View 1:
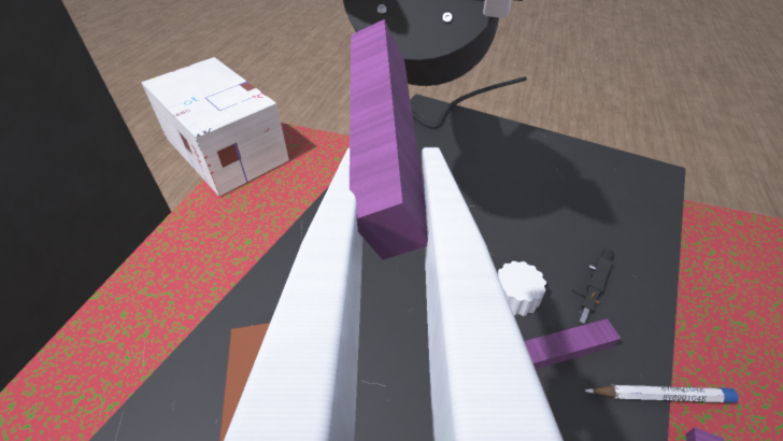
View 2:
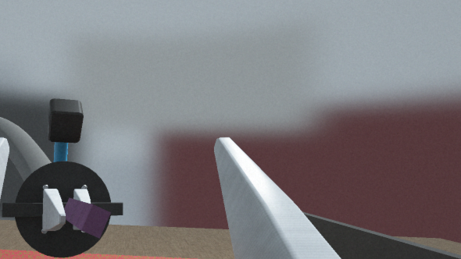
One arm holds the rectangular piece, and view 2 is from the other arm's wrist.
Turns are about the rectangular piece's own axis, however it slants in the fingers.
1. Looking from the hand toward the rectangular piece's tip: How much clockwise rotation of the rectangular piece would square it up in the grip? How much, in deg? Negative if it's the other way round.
24.3
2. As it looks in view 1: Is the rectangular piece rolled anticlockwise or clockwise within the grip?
anticlockwise
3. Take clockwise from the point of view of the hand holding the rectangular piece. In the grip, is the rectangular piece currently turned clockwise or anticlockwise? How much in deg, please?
24.3° anticlockwise
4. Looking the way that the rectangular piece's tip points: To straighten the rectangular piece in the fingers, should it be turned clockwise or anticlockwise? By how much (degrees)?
24.3° clockwise
